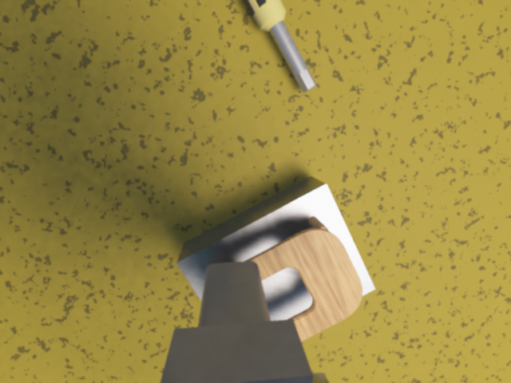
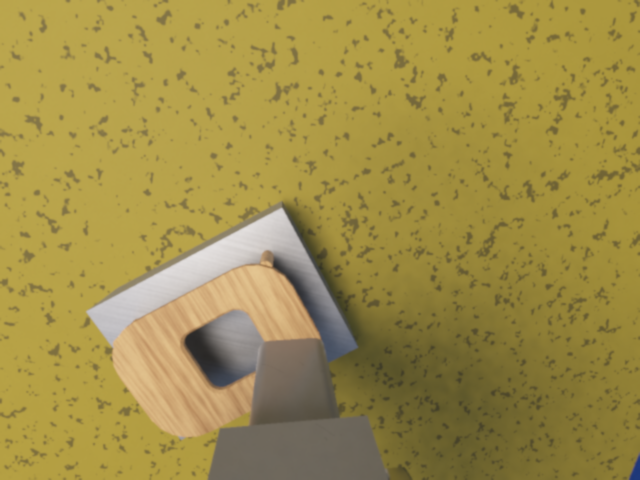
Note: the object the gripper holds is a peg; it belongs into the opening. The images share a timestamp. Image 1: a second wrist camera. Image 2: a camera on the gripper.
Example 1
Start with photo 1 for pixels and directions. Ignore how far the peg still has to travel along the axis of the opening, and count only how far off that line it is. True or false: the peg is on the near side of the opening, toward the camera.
True
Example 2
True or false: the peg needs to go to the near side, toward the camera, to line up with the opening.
False
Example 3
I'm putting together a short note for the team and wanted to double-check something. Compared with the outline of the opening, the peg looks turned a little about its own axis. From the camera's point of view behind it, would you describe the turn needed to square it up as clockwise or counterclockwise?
Counterclockwise
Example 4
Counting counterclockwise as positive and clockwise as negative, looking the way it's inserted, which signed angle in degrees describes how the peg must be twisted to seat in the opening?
26.0°
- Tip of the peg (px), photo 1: [233, 286]
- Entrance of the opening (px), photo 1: [282, 299]
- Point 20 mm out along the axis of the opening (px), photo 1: [290, 326]
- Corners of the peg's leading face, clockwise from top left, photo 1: [205, 263], [258, 260], [259, 307], [208, 311]
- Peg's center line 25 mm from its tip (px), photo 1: [234, 320]
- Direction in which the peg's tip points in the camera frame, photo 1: [-0.10, -0.21, 0.97]
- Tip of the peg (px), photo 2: [292, 369]
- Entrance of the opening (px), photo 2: [228, 352]
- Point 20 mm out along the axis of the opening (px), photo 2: [219, 383]
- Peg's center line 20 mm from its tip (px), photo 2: [294, 402]
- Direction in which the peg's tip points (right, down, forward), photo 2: [-0.10, -0.21, 0.97]
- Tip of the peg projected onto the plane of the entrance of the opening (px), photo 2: [292, 368]
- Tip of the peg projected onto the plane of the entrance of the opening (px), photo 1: [233, 286]
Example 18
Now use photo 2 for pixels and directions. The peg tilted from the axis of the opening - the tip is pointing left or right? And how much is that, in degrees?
0.0°
